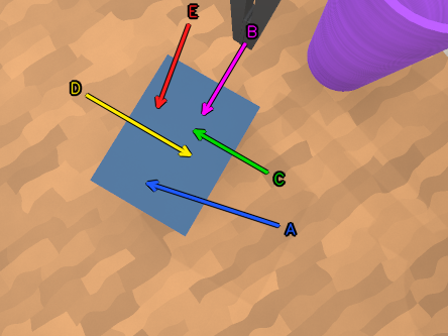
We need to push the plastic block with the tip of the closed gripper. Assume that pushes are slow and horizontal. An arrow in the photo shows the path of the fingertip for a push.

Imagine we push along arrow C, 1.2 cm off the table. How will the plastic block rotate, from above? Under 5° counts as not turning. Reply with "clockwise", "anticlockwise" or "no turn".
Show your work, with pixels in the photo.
The push goes from (266, 172) to (195, 131).
In the photo, it goes mostly left.
The center of mass is at (180, 148).
The push's line passes above the center of mass.
Pushing left, above the center of mass, turns it counterclockwise.
Answer: anticlockwise
